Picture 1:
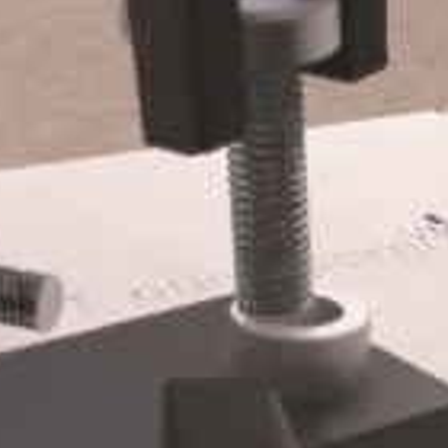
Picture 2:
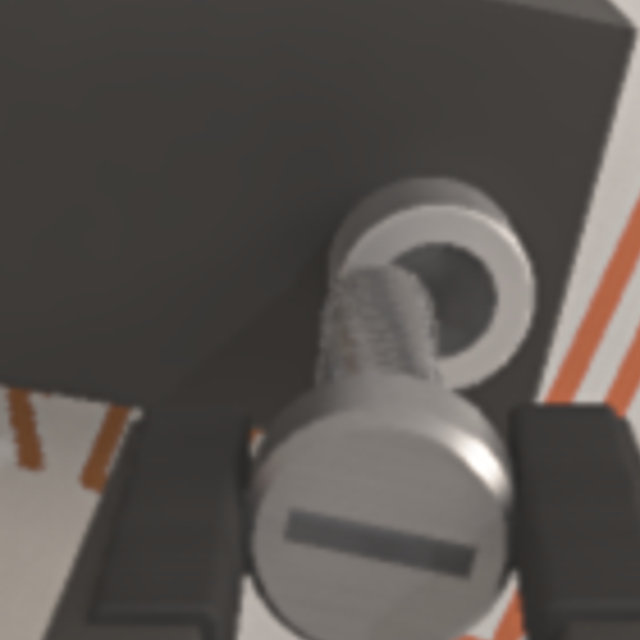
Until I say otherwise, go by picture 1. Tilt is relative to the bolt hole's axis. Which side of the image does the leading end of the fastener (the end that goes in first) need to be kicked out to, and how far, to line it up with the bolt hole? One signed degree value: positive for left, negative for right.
4°
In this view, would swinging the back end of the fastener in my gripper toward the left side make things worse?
Yes
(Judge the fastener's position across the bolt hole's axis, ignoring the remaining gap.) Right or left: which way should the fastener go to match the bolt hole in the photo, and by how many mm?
Right, 3.8 mm
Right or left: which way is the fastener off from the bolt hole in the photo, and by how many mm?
Left, 3.8 mm
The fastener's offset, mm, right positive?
-3.8 mm
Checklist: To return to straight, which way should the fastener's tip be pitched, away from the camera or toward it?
The tip should be pitched 4° toward the camera.
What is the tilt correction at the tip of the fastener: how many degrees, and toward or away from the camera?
4° toward the camera
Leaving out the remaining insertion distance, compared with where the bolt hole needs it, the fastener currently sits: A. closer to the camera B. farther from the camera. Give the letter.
A
